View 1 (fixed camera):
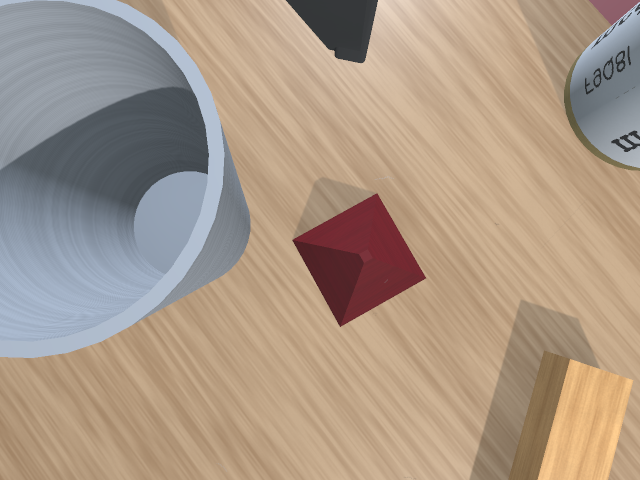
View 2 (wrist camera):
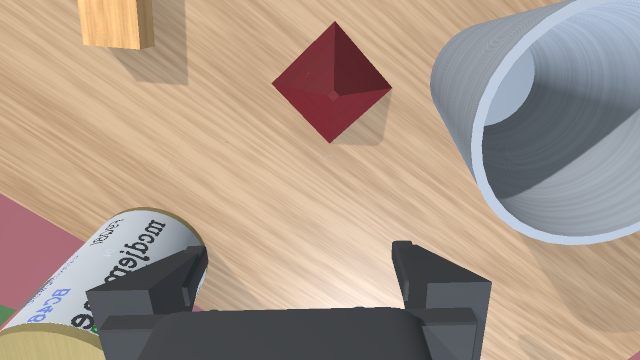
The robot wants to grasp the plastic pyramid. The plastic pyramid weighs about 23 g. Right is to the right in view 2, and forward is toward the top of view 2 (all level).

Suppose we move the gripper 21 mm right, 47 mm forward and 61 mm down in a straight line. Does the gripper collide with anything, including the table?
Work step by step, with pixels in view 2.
Path of the gripper's tip: (299, 252) to (350, 88)
Height above the table: 111 mm to 51 mm
After 43 mm, a finger hits the cup at (473, 141).
Answer: Yes.
